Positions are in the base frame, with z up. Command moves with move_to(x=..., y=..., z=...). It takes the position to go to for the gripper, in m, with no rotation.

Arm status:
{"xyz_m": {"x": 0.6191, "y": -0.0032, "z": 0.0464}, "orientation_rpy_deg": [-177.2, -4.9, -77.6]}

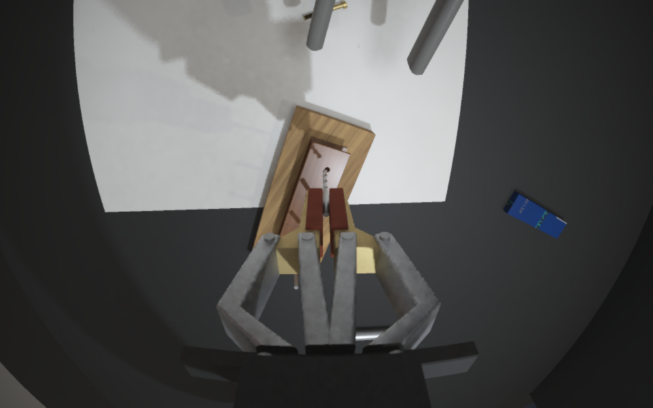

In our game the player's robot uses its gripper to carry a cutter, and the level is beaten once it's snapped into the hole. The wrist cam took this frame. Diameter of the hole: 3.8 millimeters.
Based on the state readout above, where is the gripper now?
{"x": 0.6191, "y": -0.0032, "z": 0.0464}
